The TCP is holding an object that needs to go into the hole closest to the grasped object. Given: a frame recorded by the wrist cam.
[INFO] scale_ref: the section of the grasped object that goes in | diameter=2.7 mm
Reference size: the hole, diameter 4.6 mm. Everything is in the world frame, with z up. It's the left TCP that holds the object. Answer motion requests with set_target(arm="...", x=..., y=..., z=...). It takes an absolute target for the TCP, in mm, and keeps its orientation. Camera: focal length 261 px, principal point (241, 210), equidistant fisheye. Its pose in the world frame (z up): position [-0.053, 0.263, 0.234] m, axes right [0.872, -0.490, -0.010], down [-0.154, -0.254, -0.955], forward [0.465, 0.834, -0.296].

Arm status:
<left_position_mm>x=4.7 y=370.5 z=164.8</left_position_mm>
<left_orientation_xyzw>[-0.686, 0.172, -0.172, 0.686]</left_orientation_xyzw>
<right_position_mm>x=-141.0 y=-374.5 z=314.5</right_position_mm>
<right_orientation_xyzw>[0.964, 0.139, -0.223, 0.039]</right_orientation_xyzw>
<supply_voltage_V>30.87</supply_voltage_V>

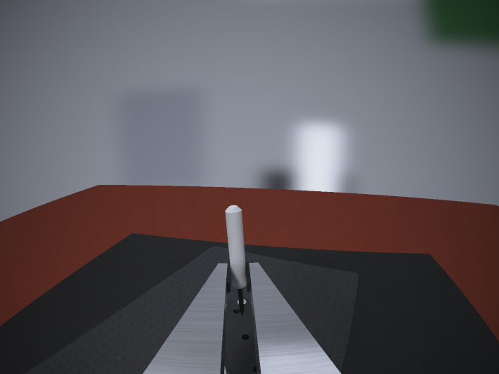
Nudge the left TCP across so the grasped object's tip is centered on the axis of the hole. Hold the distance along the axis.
set_target(arm="left", x=3.2, y=364.3, z=164.8)
